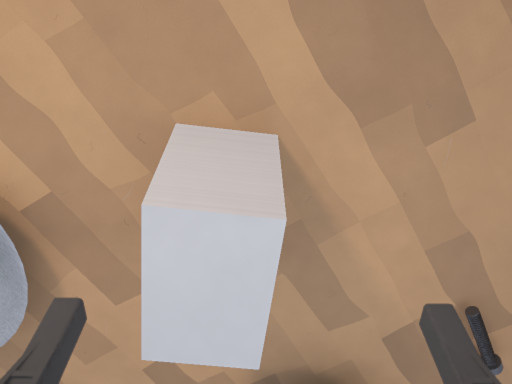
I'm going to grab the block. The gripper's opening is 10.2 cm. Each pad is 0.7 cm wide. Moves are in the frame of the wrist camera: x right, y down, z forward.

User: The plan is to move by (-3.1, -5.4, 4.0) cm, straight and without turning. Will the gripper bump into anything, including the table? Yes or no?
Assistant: No

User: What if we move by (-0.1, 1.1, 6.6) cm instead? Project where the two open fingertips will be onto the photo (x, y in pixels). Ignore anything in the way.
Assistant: (138, 295) and (365, 299)
